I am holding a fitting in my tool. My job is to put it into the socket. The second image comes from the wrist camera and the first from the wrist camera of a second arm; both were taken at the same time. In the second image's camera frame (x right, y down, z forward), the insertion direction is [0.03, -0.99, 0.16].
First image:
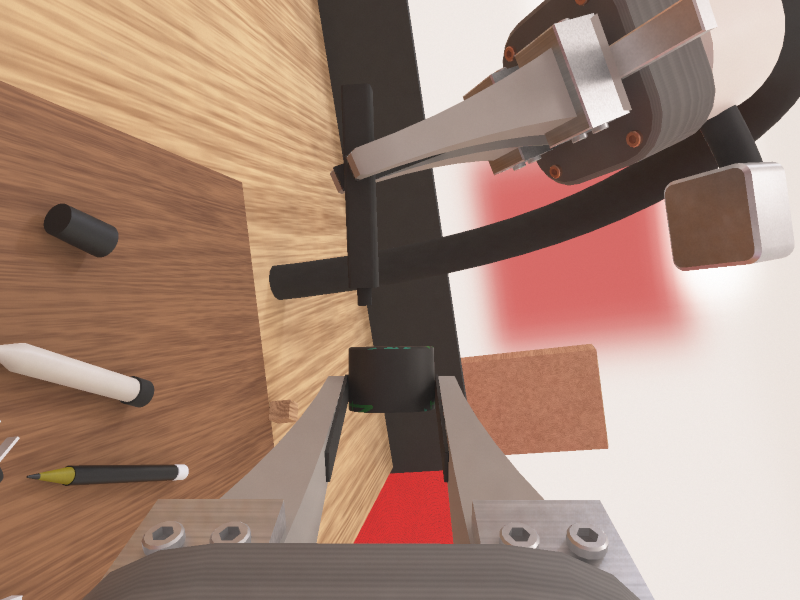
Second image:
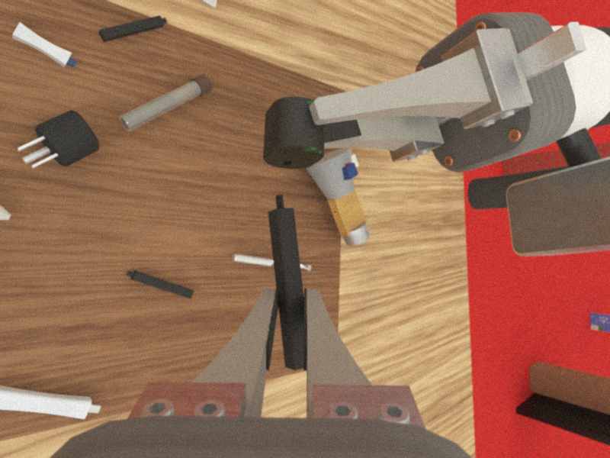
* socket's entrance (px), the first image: (371, 346)
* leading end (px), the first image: (364, 305)
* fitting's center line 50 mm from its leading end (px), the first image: (357, 114)
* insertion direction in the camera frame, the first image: [0.01, 1.00, -0.08]
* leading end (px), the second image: (279, 195)
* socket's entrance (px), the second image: (287, 163)
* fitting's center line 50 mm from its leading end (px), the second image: (296, 345)
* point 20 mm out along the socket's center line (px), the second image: (284, 221)
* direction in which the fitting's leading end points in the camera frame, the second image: [-0.12, -0.99, 0.08]
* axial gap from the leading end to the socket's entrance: 11.1 mm
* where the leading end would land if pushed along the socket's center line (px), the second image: (280, 164)
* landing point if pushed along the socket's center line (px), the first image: (365, 346)
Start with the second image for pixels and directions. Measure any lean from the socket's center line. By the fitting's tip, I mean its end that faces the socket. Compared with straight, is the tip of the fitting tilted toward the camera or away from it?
The tip is tilted 4.5° toward the camera.
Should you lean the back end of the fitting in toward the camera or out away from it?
toward
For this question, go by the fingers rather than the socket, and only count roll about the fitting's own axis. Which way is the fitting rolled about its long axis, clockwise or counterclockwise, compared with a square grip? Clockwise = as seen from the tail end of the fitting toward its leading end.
clockwise
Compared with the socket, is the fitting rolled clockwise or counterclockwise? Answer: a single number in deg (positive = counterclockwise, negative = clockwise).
-6.8
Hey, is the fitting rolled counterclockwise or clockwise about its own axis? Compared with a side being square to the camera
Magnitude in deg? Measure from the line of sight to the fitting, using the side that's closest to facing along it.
Unclear from this view: probably between 44.0° clockwise and 3.0° clockwise. I'd look again from closer, or from another side.
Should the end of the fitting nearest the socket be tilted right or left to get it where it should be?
right
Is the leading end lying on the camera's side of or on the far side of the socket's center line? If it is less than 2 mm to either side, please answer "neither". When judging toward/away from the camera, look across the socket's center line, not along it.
neither
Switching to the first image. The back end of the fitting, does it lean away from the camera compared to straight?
No
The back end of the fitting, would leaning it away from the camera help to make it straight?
Yes
